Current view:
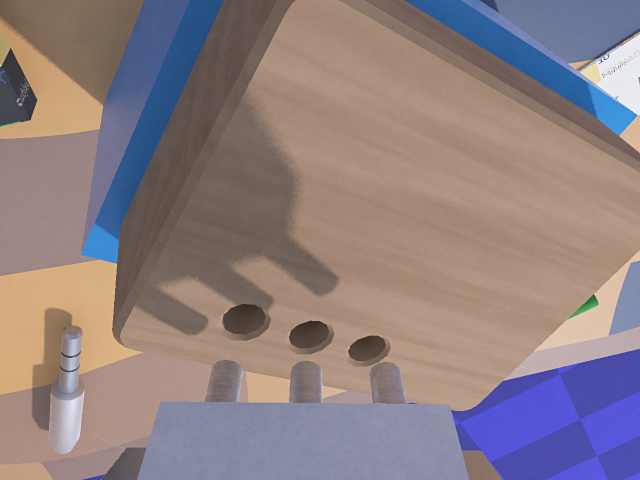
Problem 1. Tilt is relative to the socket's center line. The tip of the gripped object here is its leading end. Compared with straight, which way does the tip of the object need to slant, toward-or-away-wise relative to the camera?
Toward the camera
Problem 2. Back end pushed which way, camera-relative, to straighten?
Away from the camera.
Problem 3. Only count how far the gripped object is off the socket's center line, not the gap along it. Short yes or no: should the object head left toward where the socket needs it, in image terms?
No
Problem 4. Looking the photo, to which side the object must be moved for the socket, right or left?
Right
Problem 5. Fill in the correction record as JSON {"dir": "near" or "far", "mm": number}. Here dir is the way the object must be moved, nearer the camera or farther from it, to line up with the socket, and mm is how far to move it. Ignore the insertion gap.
{"dir": "far", "mm": 2.1}
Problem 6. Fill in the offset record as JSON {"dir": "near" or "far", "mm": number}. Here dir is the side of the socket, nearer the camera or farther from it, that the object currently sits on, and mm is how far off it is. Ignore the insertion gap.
{"dir": "near", "mm": 2.1}
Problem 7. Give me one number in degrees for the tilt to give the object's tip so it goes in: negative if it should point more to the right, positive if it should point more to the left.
+10°
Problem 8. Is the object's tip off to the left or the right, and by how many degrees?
The right, 10°
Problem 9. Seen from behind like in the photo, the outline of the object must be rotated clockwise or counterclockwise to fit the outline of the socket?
clockwise
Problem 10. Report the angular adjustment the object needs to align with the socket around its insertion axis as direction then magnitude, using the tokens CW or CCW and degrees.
CW 28
